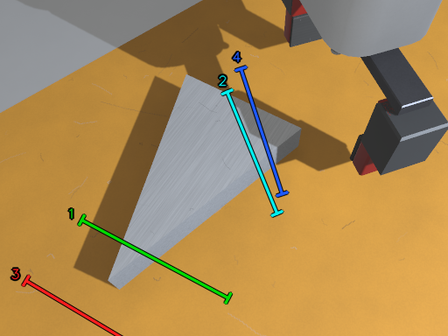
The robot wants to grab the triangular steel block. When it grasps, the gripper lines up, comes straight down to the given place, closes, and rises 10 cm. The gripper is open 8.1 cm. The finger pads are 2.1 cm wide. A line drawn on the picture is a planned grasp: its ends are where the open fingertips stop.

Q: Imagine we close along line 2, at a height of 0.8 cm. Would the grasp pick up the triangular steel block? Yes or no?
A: No
